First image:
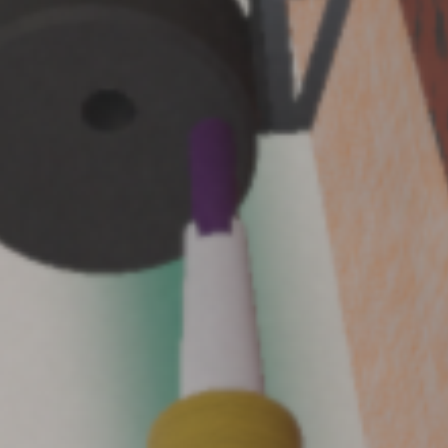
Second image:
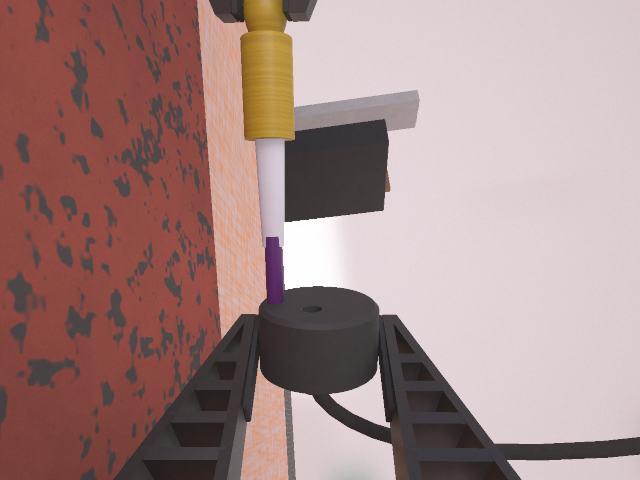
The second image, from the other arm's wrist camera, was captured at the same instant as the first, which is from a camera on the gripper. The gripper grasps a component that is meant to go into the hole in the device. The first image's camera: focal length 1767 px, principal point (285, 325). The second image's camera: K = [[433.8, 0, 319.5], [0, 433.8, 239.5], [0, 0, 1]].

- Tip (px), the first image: (212, 135)
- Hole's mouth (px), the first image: (109, 112)
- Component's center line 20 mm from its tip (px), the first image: (217, 256)
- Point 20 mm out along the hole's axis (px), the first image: (99, 224)
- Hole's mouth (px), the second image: (311, 308)
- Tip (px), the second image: (275, 301)
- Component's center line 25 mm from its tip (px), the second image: (272, 214)
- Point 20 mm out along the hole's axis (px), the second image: (311, 238)
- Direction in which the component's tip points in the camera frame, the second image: [0.02, 0.99, 0.14]
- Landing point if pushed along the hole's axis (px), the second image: (275, 304)
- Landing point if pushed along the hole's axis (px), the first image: (212, 132)
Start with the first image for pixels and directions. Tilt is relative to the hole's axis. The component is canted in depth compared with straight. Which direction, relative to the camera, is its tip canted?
Toward the camera
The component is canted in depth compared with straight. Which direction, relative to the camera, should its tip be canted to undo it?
Away from the camera
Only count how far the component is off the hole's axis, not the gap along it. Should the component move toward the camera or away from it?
toward
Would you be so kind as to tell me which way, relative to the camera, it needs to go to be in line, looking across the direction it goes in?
Toward the camera
